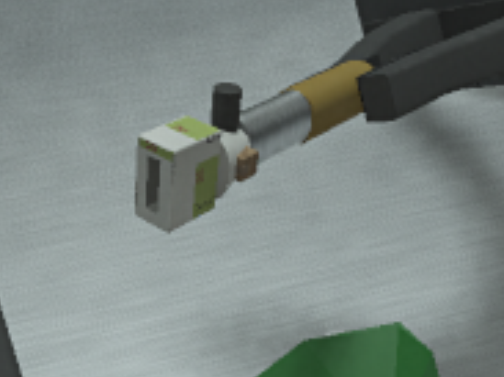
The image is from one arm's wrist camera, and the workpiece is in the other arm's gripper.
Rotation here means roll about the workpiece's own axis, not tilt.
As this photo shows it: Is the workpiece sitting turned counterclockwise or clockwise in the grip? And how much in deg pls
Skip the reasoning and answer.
24° clockwise
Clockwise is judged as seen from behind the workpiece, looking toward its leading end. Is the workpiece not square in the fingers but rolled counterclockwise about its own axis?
yes
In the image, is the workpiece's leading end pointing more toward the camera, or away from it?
toward
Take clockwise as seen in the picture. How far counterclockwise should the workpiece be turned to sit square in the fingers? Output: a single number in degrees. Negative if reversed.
+24
